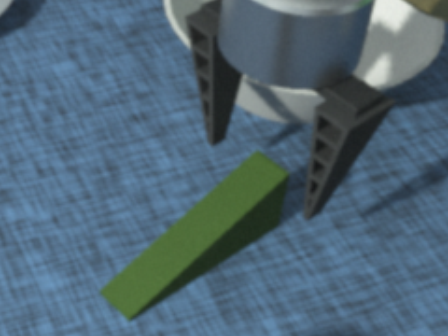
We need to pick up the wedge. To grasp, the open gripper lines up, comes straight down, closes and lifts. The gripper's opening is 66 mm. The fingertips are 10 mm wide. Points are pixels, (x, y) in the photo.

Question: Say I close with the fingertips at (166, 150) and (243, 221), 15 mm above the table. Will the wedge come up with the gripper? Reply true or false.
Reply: false
